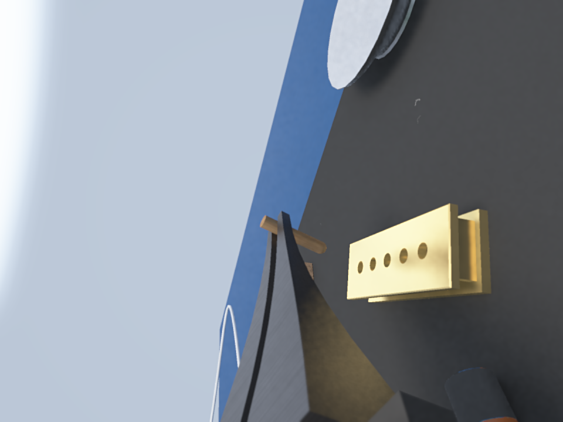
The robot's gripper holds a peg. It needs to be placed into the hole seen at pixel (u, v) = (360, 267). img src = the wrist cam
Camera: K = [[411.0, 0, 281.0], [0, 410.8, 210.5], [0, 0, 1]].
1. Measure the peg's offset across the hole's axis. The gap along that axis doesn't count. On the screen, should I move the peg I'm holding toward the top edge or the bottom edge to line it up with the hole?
bottom

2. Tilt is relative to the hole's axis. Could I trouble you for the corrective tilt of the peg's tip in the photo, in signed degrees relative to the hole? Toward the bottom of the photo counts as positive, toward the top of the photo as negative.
-15°

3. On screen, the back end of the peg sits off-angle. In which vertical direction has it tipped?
Up

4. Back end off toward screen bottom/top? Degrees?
Toward screen top, 15°
